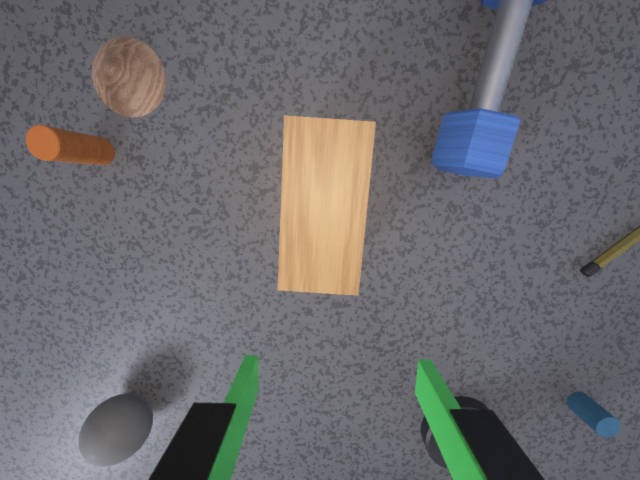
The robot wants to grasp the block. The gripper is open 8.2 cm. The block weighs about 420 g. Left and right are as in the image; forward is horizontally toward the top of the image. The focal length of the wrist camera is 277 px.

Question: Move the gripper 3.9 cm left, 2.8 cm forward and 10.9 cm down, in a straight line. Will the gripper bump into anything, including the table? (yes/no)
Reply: yes

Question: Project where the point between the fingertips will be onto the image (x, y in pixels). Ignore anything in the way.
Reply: [287, 263]

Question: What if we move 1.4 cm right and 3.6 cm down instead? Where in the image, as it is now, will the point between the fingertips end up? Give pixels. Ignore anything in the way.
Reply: [356, 337]

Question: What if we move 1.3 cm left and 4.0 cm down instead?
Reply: [315, 333]

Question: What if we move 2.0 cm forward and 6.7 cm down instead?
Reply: [332, 290]

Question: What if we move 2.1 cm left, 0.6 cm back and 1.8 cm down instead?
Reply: [299, 361]

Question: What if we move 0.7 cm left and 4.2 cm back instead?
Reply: [324, 441]

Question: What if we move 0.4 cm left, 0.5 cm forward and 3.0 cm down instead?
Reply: [328, 335]

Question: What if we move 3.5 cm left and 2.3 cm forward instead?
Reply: [268, 333]

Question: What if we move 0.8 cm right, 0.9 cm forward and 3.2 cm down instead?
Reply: [347, 327]
